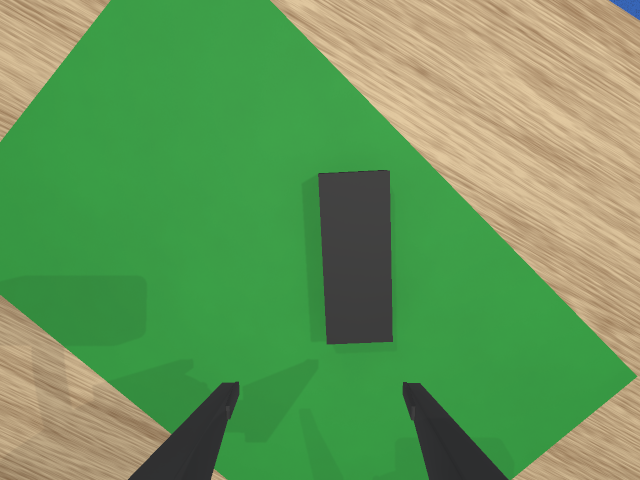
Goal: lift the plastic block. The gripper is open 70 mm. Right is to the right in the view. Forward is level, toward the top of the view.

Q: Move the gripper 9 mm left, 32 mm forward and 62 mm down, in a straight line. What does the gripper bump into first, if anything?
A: Nothing

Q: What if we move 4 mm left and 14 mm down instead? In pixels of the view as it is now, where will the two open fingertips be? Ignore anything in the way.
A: (237, 371) and (388, 371)

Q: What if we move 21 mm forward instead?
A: (237, 342) and (404, 342)
